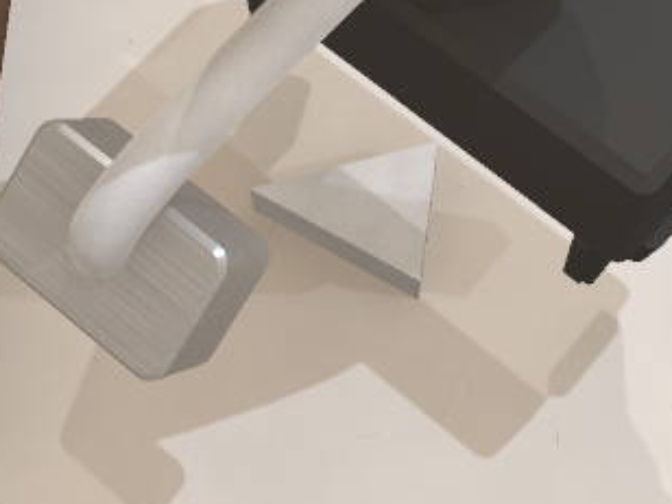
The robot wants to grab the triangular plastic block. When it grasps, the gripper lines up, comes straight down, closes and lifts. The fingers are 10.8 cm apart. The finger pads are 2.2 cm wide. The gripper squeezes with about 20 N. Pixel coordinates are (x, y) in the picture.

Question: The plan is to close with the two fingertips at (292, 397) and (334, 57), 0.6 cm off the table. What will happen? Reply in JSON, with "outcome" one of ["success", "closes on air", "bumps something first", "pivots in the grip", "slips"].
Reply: {"outcome": "success"}
